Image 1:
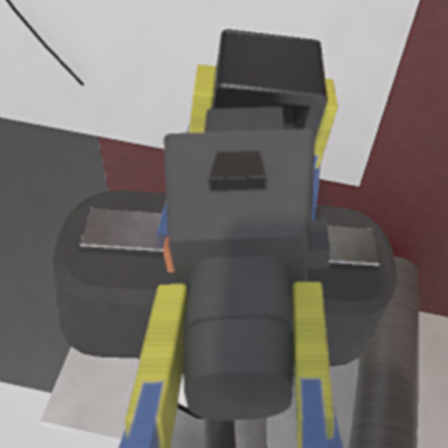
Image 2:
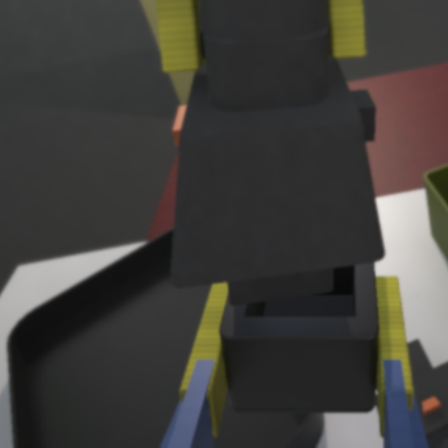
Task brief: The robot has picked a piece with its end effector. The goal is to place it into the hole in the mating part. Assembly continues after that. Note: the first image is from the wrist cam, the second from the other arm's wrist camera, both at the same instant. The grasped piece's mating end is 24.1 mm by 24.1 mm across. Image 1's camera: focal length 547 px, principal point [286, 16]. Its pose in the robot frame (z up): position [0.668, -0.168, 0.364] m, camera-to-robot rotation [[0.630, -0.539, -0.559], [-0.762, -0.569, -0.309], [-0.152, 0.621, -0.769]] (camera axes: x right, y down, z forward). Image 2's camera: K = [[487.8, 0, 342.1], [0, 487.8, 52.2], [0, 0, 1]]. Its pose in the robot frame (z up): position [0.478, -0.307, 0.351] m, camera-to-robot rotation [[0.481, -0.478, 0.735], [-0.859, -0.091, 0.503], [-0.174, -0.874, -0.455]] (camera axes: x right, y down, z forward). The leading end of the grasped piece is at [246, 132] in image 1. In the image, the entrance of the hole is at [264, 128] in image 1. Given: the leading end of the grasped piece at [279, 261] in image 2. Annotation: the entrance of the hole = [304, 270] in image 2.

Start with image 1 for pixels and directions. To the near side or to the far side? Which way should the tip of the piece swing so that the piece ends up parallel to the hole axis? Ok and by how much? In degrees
2° to the near side

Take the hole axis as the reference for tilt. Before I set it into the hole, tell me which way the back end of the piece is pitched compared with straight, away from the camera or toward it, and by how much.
Toward the camera by 2°

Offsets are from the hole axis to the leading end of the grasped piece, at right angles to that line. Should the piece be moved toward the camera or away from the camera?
away from the camera

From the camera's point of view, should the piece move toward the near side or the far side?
Toward the far side.

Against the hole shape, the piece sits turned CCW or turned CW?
CCW

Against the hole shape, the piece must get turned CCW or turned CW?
CW

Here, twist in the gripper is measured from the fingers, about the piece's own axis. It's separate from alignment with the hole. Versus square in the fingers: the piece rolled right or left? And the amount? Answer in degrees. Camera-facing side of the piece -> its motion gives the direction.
0°

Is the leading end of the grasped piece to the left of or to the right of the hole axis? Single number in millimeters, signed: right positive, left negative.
-6.1

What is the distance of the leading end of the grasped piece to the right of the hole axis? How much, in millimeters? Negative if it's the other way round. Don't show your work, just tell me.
-6.1
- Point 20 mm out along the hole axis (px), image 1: [264, 179]
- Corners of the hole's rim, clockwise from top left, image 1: [230, 97], [310, 106], [295, 156], [221, 149]
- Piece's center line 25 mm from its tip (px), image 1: [244, 196]
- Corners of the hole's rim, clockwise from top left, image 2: [261, 232], [353, 232], [356, 317], [243, 317]
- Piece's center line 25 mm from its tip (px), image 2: [275, 181]
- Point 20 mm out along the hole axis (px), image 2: [301, 211]
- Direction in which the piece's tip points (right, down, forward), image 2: [-0.01, 0.93, 0.38]
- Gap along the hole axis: 2.8 mm
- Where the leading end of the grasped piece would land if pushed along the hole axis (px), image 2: [280, 269]
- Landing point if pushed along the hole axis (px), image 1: [246, 126]

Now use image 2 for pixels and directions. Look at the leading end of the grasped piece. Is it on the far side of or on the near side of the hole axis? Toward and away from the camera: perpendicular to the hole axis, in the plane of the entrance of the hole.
Far side

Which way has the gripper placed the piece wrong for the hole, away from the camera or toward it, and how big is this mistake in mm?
Away from the camera, 1.3 mm.

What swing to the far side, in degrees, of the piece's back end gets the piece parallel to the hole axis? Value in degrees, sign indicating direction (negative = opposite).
-2

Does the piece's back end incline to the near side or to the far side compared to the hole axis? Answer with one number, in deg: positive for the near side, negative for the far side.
-2
